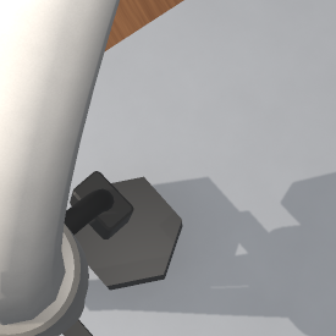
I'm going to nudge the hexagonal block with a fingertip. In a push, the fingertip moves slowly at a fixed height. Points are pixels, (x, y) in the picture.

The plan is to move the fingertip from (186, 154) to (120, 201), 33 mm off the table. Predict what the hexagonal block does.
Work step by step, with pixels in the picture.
In the picture, it goes mostly left.
The center of mass is at (126, 234).
The push's line passes above the center of mass.
Pushing left, above the center of mass, turns it counterclockwise.
Answer: It slides, and turns counterclockwise by about 15° (seen from above).
